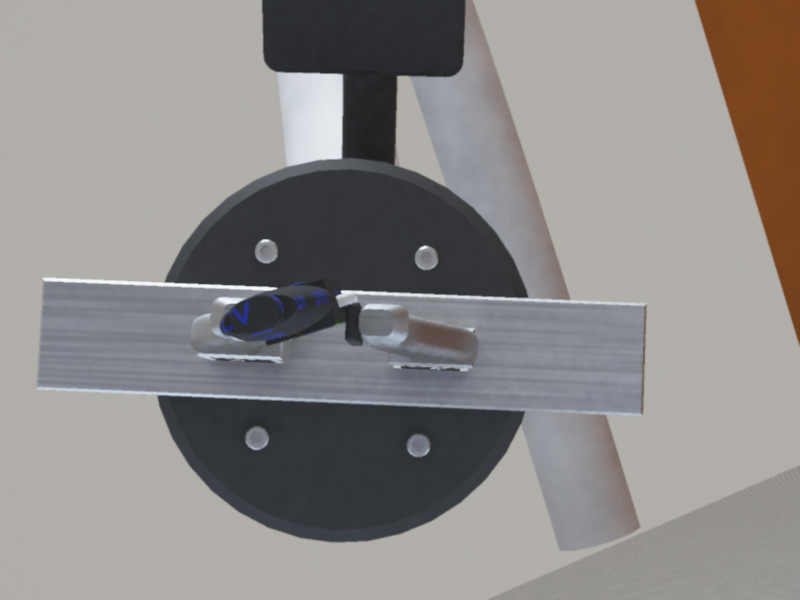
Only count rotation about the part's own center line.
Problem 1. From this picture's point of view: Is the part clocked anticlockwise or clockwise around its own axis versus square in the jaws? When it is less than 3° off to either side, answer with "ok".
Anticlockwise
